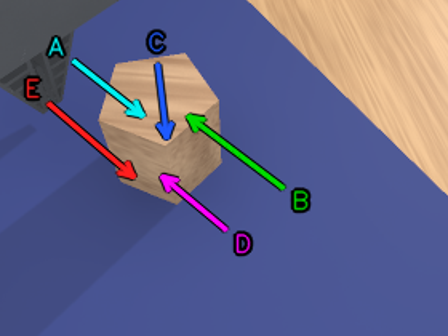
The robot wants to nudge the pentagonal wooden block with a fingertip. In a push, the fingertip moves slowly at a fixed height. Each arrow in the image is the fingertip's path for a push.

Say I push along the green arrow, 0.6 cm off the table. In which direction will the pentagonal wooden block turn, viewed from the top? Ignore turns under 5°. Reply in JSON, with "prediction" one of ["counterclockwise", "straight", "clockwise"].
{"prediction": "counterclockwise"}
